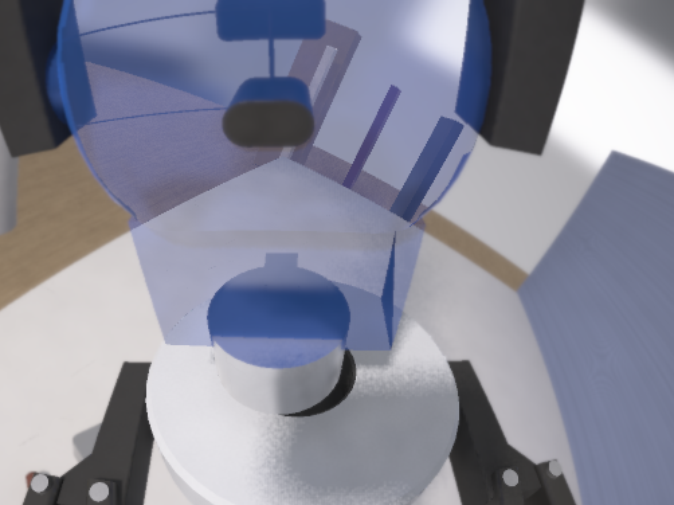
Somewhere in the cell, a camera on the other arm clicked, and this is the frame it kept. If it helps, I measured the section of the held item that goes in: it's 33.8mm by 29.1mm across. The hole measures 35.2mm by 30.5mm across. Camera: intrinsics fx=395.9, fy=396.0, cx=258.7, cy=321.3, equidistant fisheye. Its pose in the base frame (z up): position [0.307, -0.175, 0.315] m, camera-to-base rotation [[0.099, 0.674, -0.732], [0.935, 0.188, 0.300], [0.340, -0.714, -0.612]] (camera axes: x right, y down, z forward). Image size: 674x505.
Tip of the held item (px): [279, 363]
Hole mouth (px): [294, 364]
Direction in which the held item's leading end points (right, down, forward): [0.05, 0.68, 0.73]
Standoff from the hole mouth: 6.2 mm
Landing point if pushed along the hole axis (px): [278, 380]
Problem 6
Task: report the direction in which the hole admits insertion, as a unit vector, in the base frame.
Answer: [0.00, 0.34, -0.94]
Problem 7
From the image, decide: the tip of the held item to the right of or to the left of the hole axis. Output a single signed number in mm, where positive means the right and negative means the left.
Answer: -3.8
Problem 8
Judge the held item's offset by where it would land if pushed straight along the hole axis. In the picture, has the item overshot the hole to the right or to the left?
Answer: It has overshot to the left.
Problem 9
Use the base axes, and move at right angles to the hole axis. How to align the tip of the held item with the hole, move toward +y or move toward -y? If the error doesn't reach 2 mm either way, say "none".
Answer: +y
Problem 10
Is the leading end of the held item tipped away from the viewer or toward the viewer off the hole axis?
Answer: Away
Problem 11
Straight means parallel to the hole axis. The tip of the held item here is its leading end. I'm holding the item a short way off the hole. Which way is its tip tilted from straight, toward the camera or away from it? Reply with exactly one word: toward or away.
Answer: away
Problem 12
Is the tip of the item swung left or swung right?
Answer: It's swung right.
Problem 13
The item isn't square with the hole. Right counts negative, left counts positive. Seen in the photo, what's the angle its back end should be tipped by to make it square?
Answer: -2°
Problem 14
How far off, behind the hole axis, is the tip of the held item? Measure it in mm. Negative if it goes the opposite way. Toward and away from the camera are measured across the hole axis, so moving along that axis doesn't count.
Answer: -5.5
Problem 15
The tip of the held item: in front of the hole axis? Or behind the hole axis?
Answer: In front
